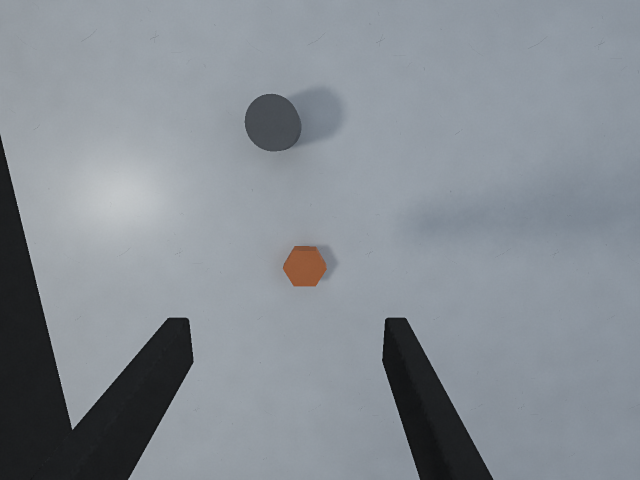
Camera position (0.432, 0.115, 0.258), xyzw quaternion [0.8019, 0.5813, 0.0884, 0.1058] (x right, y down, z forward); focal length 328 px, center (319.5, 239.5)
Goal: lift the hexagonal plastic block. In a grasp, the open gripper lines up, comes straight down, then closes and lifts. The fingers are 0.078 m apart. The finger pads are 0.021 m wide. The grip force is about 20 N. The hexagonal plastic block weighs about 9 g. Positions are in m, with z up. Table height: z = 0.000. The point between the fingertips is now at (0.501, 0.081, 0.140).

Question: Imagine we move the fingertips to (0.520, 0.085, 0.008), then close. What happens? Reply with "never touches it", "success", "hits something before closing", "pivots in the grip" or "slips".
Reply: success

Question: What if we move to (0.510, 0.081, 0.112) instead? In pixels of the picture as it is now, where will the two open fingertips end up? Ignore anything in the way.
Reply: (219, 323) and (376, 323)

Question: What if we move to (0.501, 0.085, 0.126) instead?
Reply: (212, 320) and (386, 320)

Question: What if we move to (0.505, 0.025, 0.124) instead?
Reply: (97, 361) and (264, 361)

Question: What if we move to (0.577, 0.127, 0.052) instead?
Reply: (338, 341) and (447, 341)
